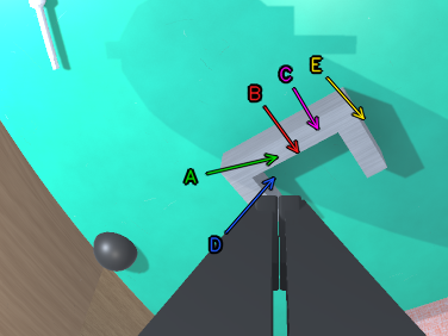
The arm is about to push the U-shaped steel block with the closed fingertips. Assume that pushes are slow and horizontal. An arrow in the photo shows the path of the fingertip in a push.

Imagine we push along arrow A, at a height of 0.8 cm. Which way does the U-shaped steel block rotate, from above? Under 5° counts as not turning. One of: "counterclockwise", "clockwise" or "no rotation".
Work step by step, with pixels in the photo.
The push goes from (207, 173) to (276, 157).
In the photo, it goes mostly right.
The center of mass is at (297, 153).
The push's line passes through the center of mass.
Pushing right, through the center of mass, slides it with almost no turn.
Answer: no rotation
